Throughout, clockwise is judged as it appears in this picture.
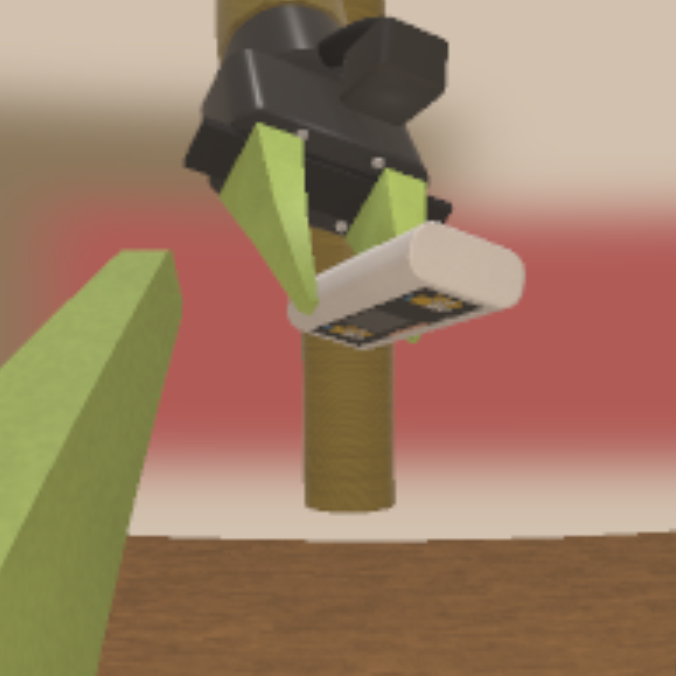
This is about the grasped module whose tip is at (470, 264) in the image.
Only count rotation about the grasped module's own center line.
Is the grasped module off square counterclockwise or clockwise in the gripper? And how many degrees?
clockwise, 4°
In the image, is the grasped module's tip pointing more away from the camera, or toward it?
toward
